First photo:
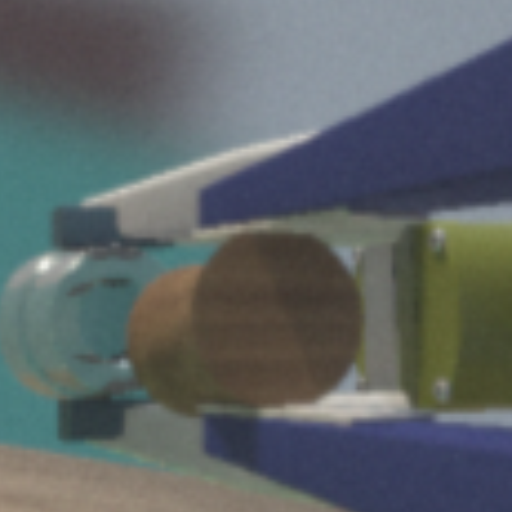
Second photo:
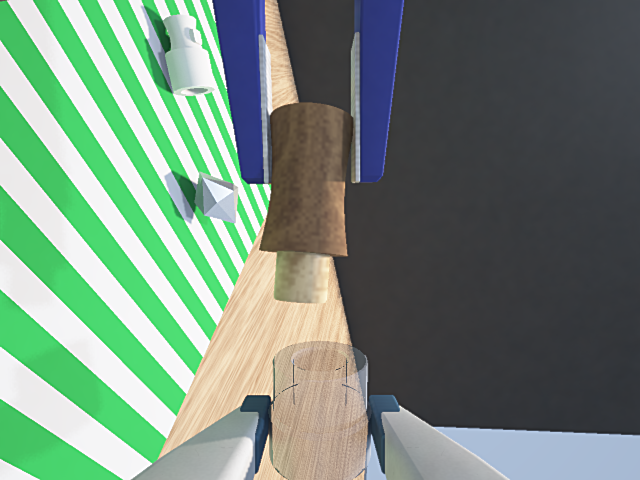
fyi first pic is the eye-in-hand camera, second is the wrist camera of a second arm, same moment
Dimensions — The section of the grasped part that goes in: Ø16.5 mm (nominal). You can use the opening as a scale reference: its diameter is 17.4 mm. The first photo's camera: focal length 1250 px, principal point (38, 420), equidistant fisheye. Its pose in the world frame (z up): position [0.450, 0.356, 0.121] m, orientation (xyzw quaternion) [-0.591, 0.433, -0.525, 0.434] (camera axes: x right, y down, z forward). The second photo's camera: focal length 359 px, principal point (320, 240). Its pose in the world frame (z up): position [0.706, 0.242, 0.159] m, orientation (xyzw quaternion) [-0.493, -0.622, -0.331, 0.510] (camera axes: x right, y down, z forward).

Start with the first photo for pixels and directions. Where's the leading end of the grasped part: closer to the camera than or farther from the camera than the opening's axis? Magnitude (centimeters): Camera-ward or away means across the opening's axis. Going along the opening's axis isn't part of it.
Farther, 0.34 cm
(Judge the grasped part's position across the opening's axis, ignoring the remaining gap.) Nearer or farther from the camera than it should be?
farther
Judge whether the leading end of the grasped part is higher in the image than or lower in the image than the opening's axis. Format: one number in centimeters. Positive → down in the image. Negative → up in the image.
0.63
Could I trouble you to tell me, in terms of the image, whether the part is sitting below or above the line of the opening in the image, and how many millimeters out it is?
Below, 6.3 mm
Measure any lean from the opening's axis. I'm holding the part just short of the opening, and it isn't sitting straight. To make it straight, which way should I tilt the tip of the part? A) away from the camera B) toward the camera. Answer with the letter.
B
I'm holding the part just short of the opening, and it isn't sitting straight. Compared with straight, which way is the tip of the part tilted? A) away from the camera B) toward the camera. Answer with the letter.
A
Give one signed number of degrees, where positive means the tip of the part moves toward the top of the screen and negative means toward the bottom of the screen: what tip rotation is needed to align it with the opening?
4
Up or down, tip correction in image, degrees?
Up 4°
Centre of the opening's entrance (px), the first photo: (119, 319)
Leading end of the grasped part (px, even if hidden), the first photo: (178, 347)
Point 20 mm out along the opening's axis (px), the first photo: (160, 315)
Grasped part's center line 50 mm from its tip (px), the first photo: (265, 321)
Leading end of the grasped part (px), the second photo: (300, 300)
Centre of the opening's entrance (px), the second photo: (319, 358)
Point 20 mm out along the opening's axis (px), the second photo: (319, 297)
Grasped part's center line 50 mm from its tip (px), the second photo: (311, 142)
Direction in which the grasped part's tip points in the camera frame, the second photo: [-0.07, 0.99, -0.08]
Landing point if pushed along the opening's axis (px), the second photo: (300, 362)
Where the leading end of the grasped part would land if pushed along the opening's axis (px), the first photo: (136, 349)
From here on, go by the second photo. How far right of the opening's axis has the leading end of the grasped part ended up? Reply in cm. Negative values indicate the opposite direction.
-0.63
